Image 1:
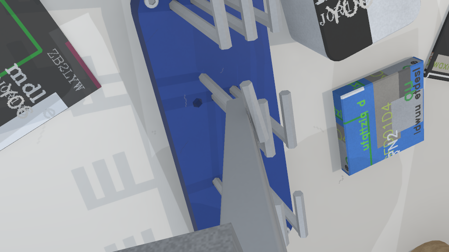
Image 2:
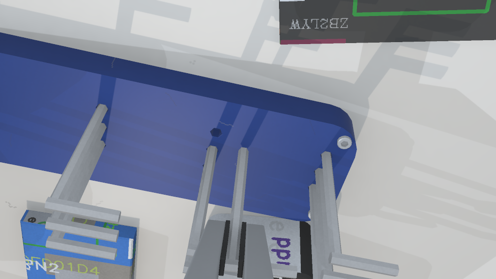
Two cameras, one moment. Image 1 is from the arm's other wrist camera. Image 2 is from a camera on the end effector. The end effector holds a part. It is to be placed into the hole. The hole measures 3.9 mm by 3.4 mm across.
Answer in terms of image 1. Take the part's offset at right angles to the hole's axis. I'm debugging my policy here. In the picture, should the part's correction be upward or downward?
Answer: Downward
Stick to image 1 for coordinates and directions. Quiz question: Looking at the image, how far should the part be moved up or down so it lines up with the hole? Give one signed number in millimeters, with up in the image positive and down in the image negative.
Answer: -10.5 mm
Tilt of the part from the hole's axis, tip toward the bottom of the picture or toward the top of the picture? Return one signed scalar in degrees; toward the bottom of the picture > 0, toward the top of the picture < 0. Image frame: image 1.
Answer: 0
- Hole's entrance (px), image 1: (197, 102)
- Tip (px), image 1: (202, 77)
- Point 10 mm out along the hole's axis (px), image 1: (207, 113)
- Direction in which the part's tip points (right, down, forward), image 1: [-0.38, -0.41, 0.83]
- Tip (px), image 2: (243, 150)
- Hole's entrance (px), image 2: (216, 132)
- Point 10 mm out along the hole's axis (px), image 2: (212, 151)
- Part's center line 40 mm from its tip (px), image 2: (233, 243)
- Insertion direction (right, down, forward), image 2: [0.06, -0.60, 0.80]
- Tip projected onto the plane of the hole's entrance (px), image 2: (243, 147)
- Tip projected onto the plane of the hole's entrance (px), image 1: (201, 75)
